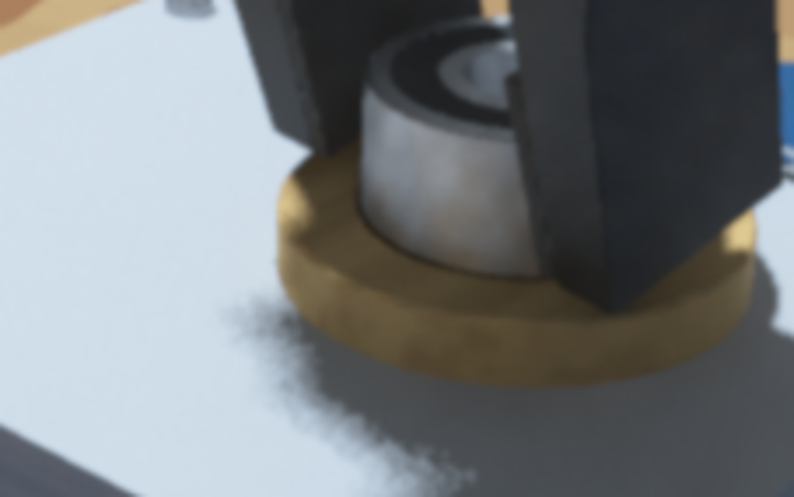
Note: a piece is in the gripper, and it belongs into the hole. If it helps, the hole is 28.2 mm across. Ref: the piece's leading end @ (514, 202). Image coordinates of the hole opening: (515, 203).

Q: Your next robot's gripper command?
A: It's lined up and straight, so slide it straight in.
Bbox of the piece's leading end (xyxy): [362, 137, 667, 275]
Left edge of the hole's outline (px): (358, 193)
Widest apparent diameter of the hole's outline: 317 px
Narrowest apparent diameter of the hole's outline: 141 px
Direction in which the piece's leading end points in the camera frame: [-0.01, 0.90, 0.44]

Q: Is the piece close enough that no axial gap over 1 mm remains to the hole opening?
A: Yes
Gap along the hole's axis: 0.2 mm
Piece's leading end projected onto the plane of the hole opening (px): (514, 204)
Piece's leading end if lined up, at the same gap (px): (515, 202)
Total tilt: 0°
